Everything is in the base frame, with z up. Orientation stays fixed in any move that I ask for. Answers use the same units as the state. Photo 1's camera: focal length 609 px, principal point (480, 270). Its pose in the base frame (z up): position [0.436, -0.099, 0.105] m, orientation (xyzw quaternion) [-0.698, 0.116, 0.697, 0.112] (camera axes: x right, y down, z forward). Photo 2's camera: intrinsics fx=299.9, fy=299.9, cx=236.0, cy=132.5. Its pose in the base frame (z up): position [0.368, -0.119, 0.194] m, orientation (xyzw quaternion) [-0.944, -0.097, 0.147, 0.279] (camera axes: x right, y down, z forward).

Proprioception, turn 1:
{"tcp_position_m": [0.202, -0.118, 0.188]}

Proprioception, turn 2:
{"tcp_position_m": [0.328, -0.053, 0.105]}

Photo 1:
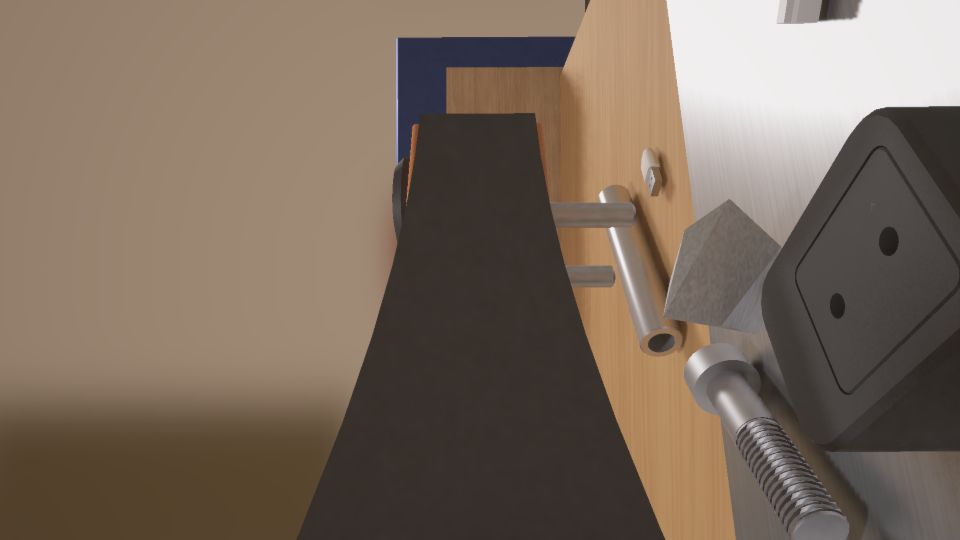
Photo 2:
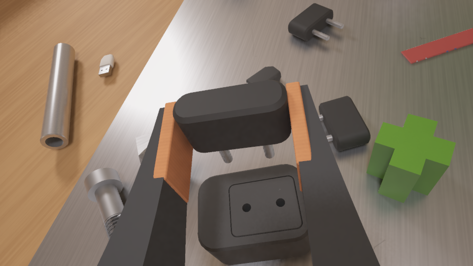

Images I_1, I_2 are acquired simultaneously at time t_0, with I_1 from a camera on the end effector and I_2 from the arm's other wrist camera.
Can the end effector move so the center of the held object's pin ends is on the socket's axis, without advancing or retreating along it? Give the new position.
[0.330, -0.059, 0.105]

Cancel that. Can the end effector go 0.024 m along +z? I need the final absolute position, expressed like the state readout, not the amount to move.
[0.328, -0.053, 0.129]
